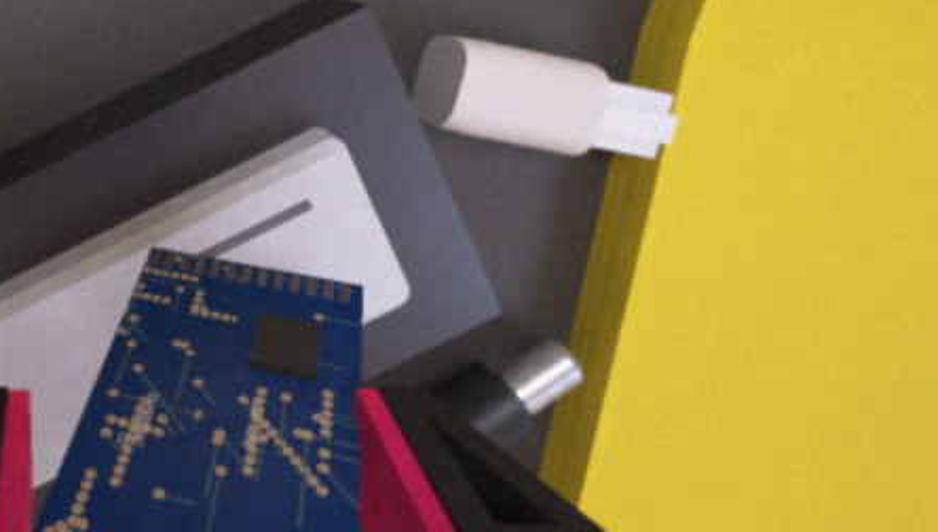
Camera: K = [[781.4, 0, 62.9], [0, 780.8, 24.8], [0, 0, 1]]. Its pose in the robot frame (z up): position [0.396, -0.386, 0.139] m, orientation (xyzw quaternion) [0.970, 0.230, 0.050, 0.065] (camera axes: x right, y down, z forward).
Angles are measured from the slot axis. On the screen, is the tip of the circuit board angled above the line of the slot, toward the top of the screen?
Yes
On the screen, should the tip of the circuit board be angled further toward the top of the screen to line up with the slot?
No
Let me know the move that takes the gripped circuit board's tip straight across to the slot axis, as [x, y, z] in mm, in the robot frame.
[3.7, -2.8, 0.0]
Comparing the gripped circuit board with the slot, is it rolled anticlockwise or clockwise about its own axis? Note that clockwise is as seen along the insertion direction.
clockwise
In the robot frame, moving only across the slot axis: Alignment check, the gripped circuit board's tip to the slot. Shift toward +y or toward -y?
-y
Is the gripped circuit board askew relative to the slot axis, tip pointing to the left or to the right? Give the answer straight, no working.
right
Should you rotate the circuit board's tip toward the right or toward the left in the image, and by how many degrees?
Toward the left, 24°
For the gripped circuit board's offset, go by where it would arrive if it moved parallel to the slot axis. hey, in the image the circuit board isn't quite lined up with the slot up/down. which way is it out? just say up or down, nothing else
up
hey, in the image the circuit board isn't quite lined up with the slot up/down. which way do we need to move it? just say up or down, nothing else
down
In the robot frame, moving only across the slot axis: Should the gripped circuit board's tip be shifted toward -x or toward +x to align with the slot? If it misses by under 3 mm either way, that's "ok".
+x
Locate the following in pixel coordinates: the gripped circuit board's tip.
(252, 269)
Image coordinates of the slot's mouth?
(230, 243)
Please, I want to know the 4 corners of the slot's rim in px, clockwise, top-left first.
(148, 277), (308, 197), (313, 208), (153, 288)
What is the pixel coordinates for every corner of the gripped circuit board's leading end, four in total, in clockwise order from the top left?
(152, 245), (363, 284), (362, 294), (152, 255)
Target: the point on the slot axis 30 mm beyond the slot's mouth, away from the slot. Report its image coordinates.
(303, 353)
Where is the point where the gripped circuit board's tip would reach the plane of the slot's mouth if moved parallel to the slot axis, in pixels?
(218, 217)
